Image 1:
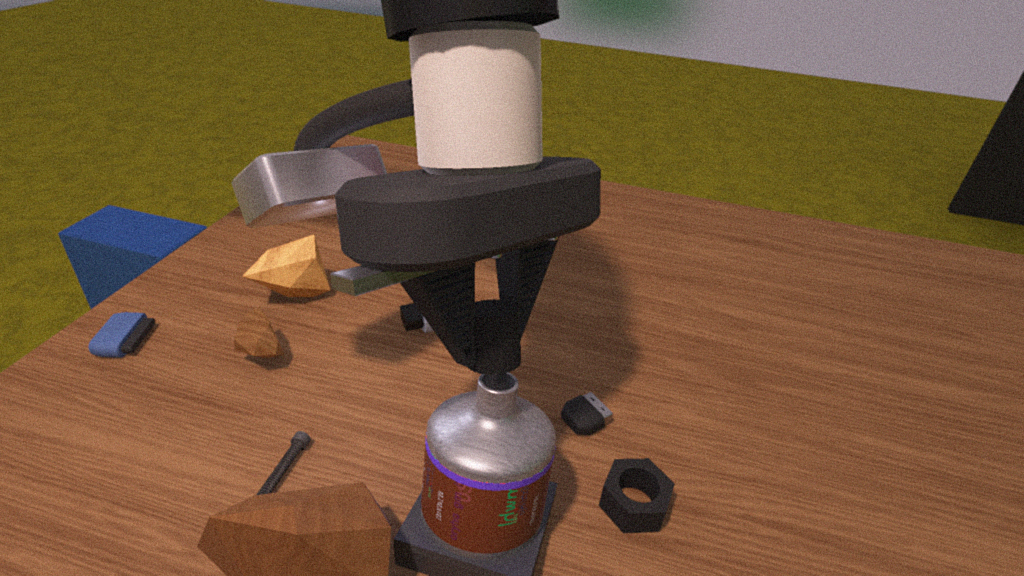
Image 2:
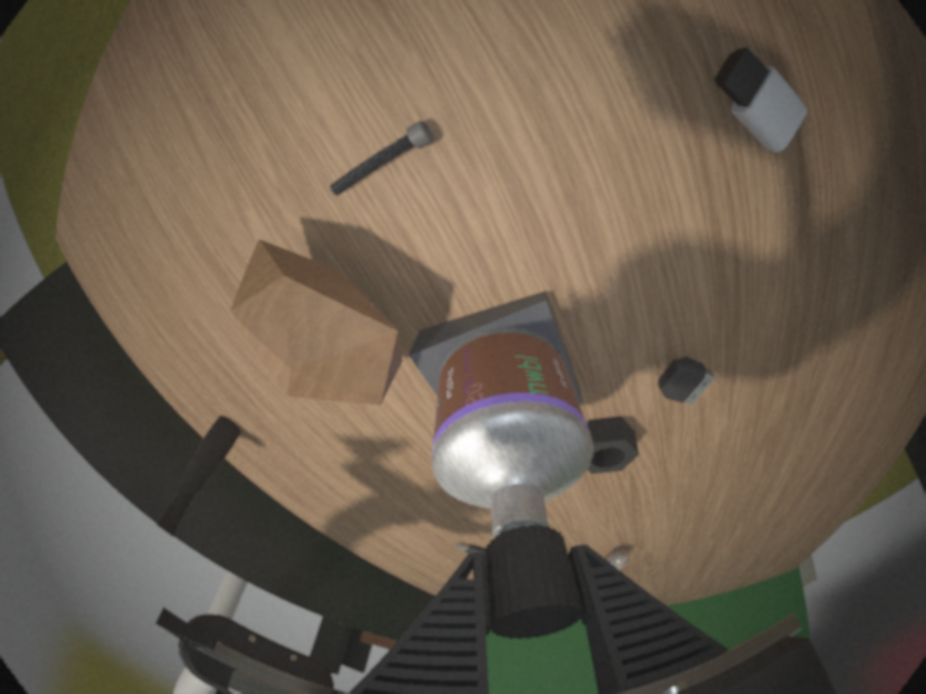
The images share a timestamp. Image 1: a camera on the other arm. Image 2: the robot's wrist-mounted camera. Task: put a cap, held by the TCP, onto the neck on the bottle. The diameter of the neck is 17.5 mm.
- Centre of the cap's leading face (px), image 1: (493,363)
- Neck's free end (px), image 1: (498,380)
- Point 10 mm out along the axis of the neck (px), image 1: (501,361)
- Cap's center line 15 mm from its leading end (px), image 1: (492,330)
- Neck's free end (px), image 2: (521,532)
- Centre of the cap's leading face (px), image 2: (525,548)
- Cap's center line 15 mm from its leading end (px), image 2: (531,592)
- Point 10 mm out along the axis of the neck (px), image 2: (524,561)
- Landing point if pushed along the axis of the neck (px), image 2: (522,527)
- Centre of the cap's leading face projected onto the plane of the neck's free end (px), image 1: (492,377)
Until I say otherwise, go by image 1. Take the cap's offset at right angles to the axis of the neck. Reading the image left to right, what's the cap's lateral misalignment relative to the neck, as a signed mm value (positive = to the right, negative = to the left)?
-3 mm
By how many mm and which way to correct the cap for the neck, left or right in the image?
3 mm right
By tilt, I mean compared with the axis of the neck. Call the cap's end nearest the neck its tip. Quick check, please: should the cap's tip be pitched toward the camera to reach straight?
No
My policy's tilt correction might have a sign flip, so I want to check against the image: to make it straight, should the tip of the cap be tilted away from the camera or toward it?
The tip should be tilted away from the camera.
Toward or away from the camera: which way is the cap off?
Away from the camera
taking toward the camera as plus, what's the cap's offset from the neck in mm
-2 mm
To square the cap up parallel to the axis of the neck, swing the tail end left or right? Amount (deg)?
9° right
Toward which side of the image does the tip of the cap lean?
Right
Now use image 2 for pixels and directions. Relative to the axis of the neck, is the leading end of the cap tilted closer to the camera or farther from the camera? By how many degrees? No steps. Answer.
11° farther
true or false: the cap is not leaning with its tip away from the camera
false
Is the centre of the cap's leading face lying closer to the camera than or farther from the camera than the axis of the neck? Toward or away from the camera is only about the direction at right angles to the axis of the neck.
Closer
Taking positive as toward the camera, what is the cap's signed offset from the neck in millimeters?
+4 mm
